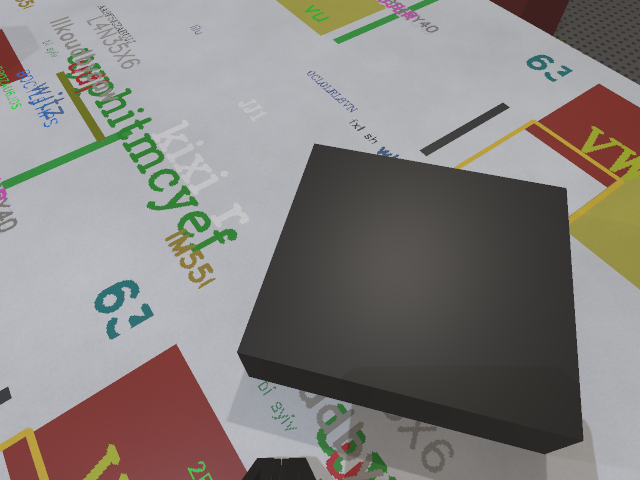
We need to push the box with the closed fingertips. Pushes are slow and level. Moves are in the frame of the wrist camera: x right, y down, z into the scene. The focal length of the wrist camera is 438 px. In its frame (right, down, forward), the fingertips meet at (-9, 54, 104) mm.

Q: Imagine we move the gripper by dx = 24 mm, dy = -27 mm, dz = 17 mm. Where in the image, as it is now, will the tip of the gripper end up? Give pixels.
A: (374, 337)

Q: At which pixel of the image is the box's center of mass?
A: (414, 278)

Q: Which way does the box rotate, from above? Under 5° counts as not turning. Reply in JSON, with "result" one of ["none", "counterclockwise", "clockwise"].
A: {"result": "none"}

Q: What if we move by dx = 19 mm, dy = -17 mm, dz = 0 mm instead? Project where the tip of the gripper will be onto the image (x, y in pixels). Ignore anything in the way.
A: (360, 396)
